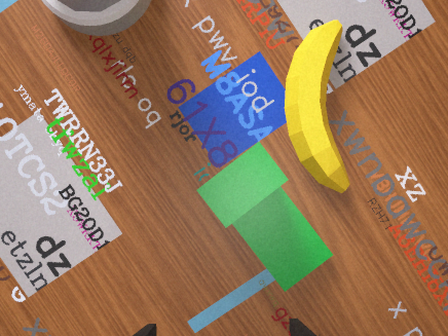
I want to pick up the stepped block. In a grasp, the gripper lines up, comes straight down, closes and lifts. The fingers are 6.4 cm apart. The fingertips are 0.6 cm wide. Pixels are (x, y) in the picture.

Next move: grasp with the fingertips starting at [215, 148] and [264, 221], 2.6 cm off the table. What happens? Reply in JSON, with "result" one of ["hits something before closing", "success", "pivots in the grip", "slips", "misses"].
{"result": "success"}
